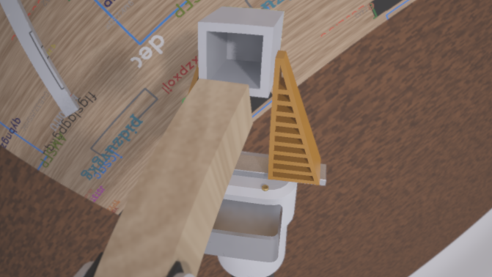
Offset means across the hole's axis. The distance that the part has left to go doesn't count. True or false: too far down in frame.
True
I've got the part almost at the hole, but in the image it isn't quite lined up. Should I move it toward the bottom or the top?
top
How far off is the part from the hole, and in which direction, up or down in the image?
15.8 mm down
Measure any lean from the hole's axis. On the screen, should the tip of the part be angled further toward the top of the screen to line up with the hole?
No
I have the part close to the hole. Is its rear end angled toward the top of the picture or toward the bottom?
Bottom
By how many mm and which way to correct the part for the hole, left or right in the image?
2.4 mm right
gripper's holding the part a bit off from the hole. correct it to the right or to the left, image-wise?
to the right
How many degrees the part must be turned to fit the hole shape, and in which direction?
2° clockwise
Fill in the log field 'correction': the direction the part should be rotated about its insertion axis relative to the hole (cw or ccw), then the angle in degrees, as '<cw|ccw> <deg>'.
cw 2
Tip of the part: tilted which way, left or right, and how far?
9° to the right
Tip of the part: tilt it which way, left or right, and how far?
9° to the left
